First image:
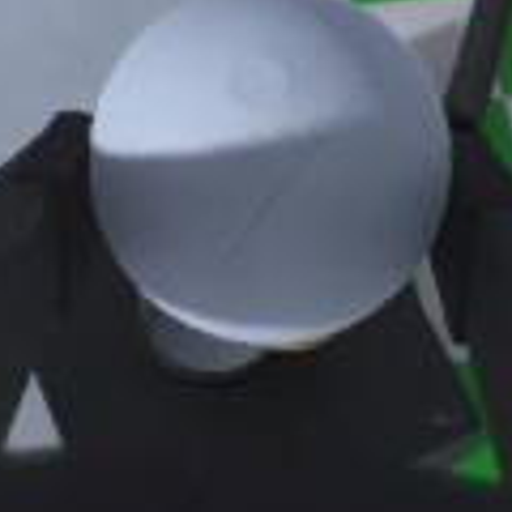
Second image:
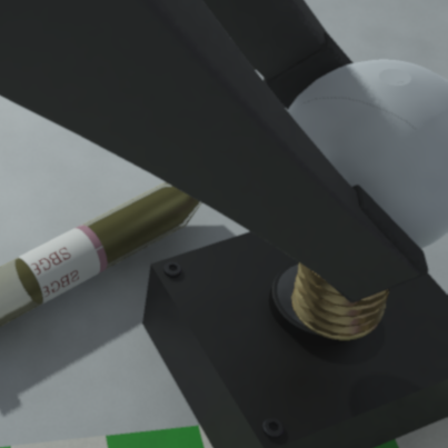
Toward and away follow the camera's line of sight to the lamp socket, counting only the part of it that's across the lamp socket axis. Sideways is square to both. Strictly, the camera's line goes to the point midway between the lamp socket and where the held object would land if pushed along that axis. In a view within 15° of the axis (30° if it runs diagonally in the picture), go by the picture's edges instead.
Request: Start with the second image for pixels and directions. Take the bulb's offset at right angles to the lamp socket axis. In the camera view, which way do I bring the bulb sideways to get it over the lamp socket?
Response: To the left

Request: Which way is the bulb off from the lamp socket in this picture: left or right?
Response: right

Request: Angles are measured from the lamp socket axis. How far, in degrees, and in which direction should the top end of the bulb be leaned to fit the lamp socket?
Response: 6° to the right

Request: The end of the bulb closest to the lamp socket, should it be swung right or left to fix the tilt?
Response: It should be swung left.

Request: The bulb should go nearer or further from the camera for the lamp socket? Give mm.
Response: Further, 13 mm.

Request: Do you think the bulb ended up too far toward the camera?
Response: Yes

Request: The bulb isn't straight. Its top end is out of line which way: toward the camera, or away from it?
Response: away
